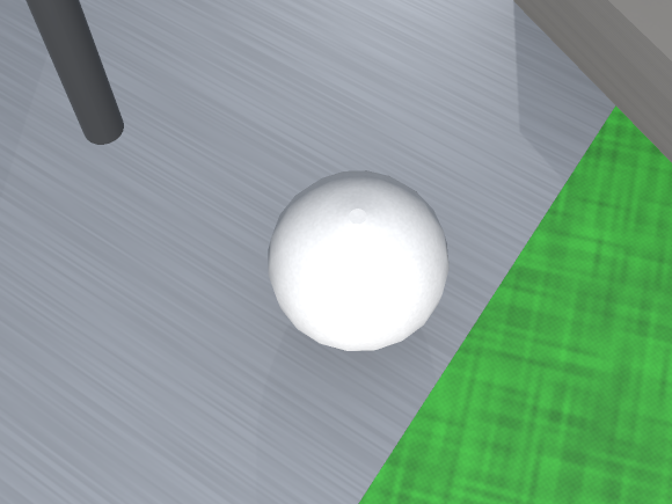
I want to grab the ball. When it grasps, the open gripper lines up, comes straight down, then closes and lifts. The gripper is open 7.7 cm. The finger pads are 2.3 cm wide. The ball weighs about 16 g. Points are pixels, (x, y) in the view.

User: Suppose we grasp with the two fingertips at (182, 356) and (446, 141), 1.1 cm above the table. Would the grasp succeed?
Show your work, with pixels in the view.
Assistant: Way in: clear.
The fingers overlap it by 2.6 cm from their tips.
Width at the pads: 3.6 cm
Once gripped, the pads press on it about 10° from head-on.
Weight: about 16 g
Center of mass: (358, 260), 1.0 cm horizontally from the middle of where it's gripped
The pads can hold that.
Answer: Yes
